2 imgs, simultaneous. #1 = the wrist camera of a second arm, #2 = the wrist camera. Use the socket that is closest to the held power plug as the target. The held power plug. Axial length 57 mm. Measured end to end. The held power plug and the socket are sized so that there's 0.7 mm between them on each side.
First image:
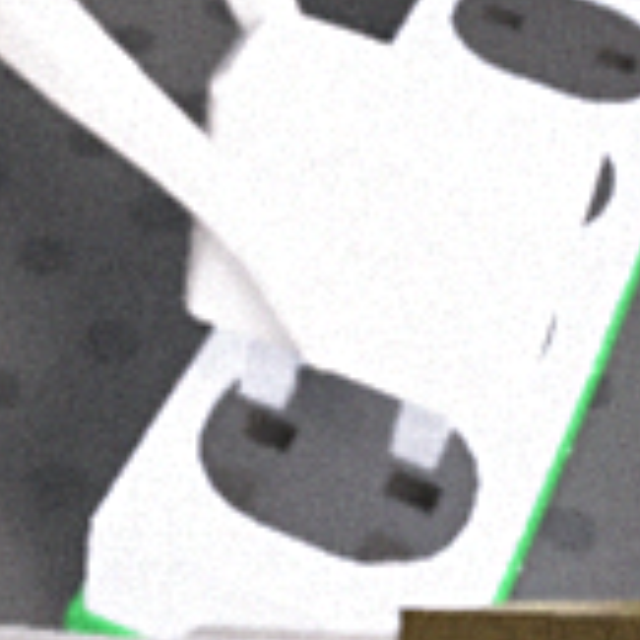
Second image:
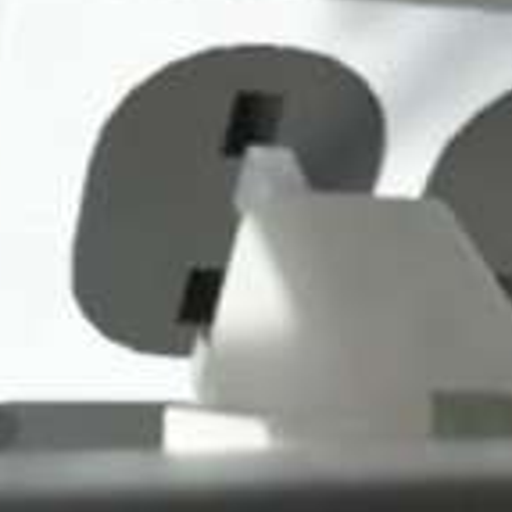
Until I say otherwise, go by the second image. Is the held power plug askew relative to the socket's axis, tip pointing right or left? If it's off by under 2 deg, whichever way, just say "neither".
neither
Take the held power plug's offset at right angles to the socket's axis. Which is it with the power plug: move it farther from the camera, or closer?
Move it farther from the camera, 1.9 mm.
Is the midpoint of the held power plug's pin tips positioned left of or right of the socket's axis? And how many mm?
left, 1.6 mm
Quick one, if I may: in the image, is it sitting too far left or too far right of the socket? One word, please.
left
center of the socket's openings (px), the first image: (340, 460)
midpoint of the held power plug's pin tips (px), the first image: (340, 423)
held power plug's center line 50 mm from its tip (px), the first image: (402, 142)
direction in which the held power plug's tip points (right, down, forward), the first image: [0.00, 0.60, 0.80]
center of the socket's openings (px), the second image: (228, 215)
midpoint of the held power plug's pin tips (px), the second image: (233, 267)
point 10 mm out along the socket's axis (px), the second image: (254, 273)
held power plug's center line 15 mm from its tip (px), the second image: (277, 366)
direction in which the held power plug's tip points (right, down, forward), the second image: [-0.26, -0.64, 0.72]
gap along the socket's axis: 10.0 mm
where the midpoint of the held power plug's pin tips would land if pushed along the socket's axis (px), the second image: (208, 208)
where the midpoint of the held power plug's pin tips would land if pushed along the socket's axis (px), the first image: (329, 469)
